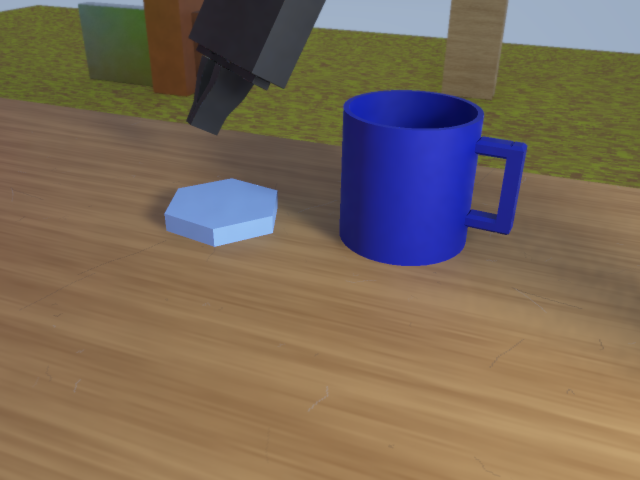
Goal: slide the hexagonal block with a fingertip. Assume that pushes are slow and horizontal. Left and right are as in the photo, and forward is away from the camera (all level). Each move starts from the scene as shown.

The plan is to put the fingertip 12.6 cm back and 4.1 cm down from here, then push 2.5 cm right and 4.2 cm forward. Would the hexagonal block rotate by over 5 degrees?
Yes.

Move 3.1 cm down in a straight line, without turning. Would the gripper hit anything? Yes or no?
No
